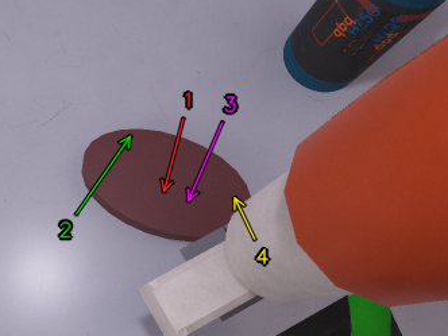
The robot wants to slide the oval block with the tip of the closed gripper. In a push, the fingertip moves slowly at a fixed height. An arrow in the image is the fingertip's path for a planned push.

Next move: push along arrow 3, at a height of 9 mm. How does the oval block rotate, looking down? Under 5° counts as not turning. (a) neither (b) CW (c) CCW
b
